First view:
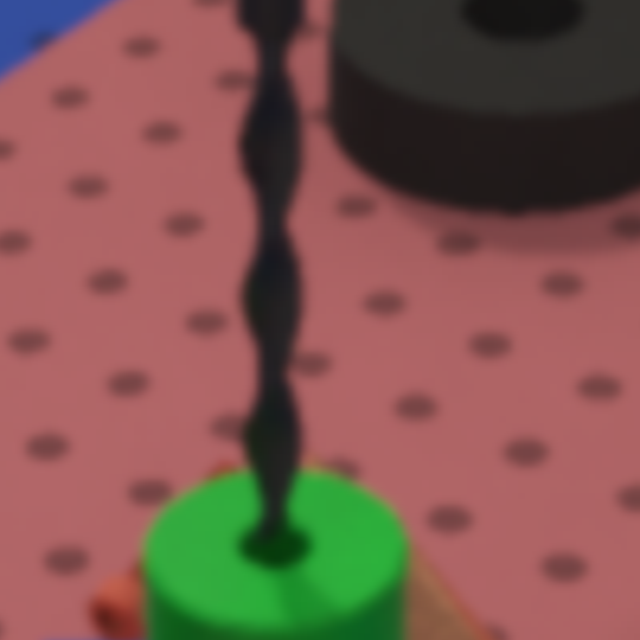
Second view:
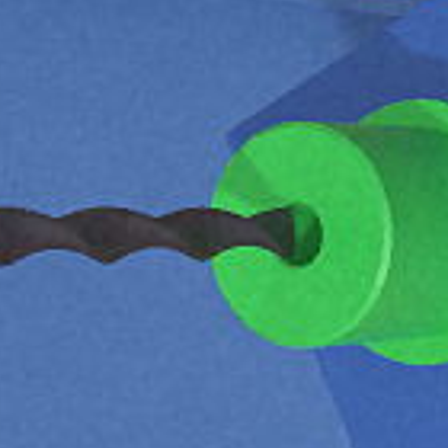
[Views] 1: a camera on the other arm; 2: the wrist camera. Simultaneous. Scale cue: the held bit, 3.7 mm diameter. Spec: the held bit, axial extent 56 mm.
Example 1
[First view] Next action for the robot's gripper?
It's lined up and straight, so push it straight in.
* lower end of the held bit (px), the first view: (271,526)
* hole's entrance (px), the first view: (275,543)
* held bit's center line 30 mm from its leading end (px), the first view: (270,42)
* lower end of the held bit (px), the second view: (286,234)
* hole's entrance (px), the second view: (294,234)
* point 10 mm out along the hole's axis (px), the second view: (201,236)
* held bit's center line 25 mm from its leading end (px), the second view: (29,236)
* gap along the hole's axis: 1.2 mm
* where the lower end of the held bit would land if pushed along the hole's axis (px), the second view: (297,233)
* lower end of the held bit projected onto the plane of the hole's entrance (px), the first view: (271,543)
